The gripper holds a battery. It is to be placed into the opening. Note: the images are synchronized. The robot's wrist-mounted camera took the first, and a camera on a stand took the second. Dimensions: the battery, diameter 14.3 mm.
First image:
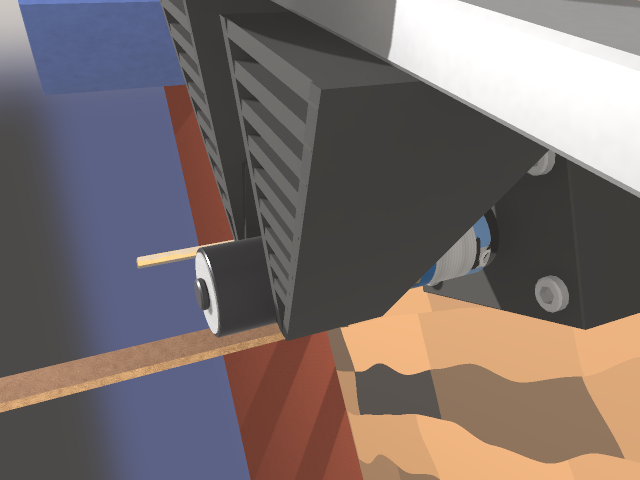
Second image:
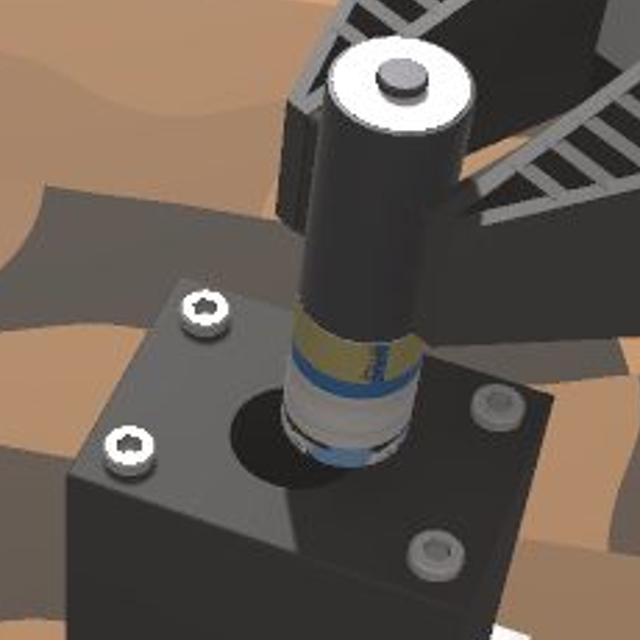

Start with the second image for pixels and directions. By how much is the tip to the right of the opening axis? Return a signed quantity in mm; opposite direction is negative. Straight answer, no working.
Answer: 5.2
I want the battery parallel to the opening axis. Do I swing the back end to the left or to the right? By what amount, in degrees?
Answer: left, 1°
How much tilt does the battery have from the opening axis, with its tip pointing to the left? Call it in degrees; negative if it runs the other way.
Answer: 1
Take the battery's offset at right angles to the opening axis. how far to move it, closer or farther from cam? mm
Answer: farther, 1.1 mm
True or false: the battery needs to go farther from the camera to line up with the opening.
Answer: True
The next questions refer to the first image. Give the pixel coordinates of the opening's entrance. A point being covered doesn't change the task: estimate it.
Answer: [473, 230]
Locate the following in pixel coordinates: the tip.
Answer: [466, 235]
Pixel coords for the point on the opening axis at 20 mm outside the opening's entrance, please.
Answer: [386, 248]
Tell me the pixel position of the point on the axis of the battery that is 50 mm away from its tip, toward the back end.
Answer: [206, 293]
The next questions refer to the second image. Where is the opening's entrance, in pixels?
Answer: [295, 437]
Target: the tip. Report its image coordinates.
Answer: [344, 419]
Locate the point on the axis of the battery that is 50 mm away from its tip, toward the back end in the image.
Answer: [401, 83]
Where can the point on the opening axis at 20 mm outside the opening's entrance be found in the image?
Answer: [310, 319]
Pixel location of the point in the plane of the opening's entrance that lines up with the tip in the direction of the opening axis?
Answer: [339, 450]
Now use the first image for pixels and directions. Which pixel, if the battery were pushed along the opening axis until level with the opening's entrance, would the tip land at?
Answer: [490, 230]
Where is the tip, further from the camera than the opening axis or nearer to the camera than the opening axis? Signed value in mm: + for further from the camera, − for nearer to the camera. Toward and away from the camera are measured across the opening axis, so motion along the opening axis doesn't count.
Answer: -5.3
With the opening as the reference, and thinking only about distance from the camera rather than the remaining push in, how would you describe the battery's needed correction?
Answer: Further from the camera
